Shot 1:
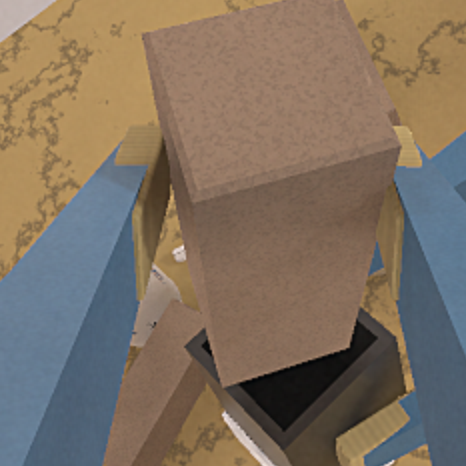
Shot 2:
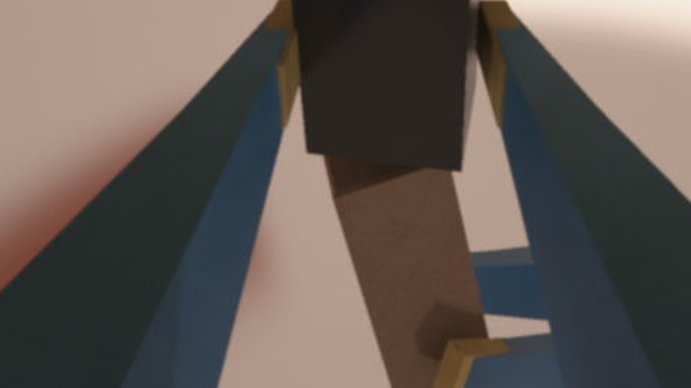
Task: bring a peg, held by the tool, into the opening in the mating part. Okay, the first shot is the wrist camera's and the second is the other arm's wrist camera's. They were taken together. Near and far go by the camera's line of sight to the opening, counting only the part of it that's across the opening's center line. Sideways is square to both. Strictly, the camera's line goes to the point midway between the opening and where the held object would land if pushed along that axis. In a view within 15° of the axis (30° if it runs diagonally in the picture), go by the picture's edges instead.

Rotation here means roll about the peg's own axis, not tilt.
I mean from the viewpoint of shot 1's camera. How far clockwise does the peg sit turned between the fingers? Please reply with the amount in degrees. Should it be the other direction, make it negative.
-18
